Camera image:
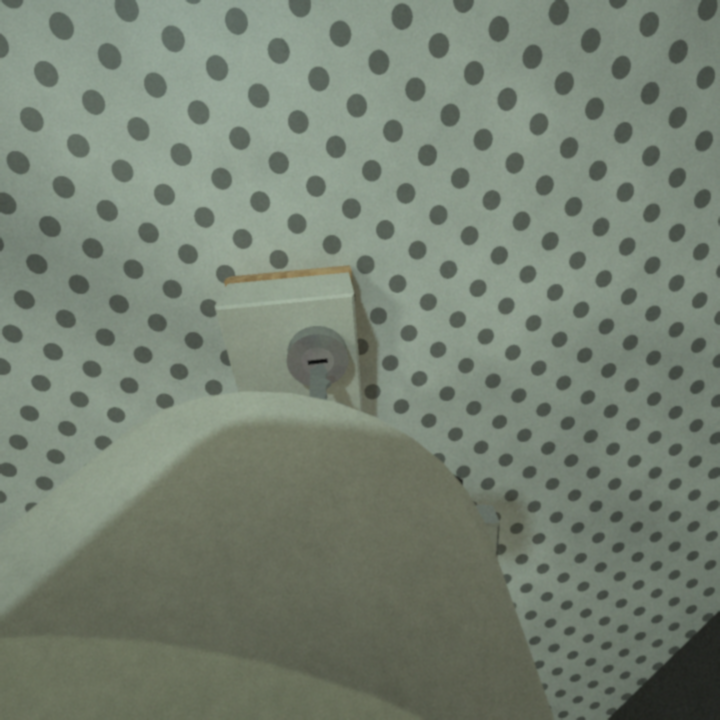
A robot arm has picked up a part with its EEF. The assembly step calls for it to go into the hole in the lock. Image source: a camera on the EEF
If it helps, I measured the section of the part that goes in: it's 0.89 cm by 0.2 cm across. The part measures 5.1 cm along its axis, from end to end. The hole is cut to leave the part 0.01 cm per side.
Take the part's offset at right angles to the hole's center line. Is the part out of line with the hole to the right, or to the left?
right
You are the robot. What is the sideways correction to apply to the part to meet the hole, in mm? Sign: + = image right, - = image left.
-1.2 mm
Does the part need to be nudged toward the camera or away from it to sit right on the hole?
Away from it
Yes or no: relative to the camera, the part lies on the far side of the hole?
No
